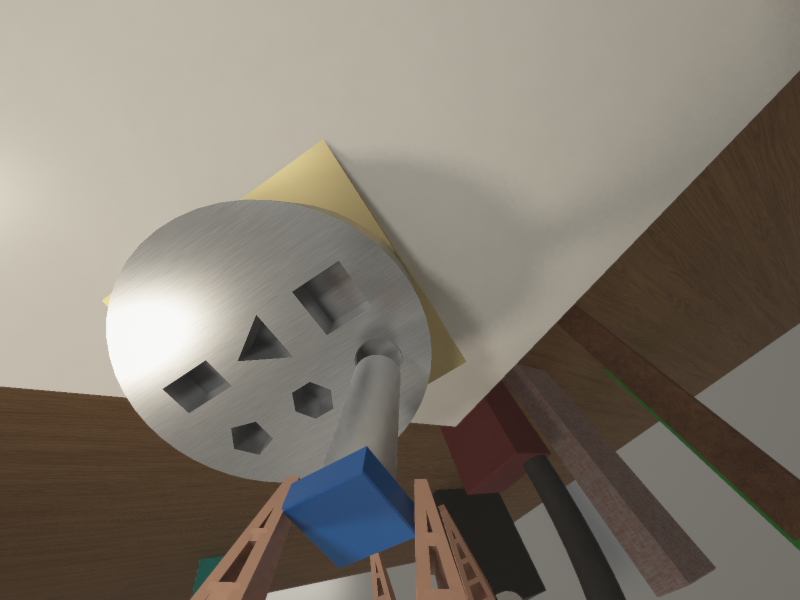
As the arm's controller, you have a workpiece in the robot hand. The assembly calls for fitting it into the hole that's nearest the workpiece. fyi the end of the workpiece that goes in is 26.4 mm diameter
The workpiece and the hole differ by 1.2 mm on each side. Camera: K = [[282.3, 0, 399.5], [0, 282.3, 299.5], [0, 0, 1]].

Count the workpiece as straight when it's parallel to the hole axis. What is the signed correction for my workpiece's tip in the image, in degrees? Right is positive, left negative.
-5°
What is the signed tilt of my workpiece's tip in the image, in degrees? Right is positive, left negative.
5°
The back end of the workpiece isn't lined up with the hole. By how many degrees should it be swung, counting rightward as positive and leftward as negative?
+5°
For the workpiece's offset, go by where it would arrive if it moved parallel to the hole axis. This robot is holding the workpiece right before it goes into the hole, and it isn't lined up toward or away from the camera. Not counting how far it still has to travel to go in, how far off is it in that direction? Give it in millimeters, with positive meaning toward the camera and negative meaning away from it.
+2.4 mm
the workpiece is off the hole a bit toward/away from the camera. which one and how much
toward, 2.4 mm
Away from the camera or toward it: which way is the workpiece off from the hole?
toward
